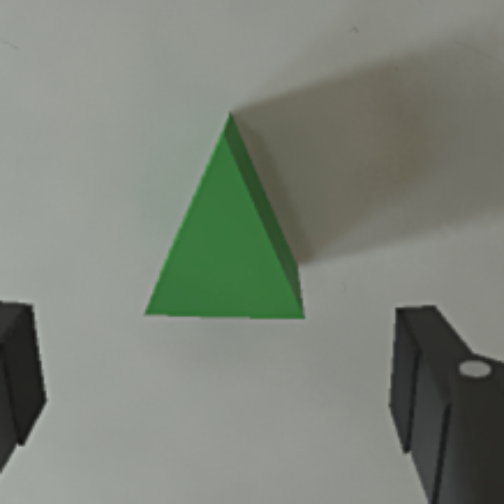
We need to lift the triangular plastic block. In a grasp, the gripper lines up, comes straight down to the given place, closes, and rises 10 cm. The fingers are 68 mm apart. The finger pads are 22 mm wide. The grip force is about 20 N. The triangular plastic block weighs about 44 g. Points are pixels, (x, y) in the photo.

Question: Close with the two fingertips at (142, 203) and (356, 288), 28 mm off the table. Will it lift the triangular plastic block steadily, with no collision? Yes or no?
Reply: Yes
